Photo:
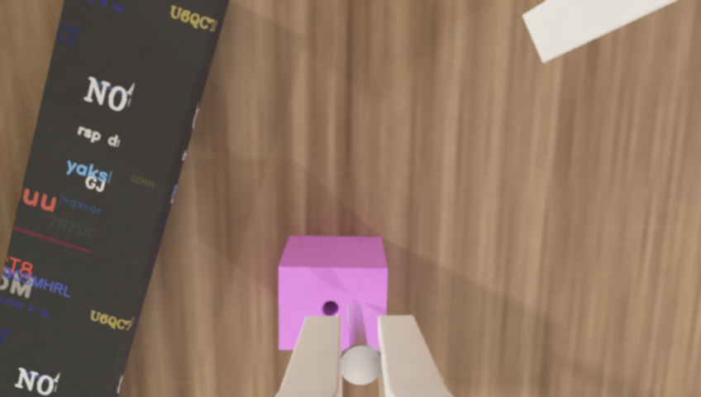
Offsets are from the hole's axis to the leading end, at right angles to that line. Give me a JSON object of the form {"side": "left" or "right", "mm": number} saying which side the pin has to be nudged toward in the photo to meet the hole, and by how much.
{"side": "left", "mm": 5}
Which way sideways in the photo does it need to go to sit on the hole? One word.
left
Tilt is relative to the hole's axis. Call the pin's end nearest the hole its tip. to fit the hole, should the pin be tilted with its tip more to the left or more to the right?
right
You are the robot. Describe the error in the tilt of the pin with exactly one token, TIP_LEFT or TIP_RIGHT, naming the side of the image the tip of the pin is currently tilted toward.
TIP_LEFT
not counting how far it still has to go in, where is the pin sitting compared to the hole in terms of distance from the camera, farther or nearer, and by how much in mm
nearer, 3 mm
